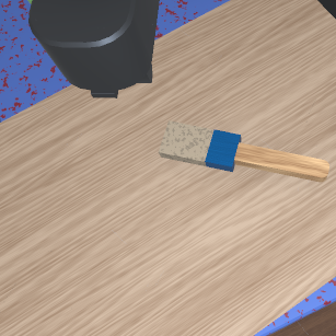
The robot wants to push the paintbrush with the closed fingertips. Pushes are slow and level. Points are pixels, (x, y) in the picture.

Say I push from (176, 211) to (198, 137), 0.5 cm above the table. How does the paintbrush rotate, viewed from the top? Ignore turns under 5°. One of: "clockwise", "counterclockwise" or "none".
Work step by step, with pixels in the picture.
In the picture, it goes mostly up.
The center of mass is at (235, 153).
The push's line passes left of the center of mass.
Pushing up, left of the center of mass, turns it clockwise.
Answer: clockwise
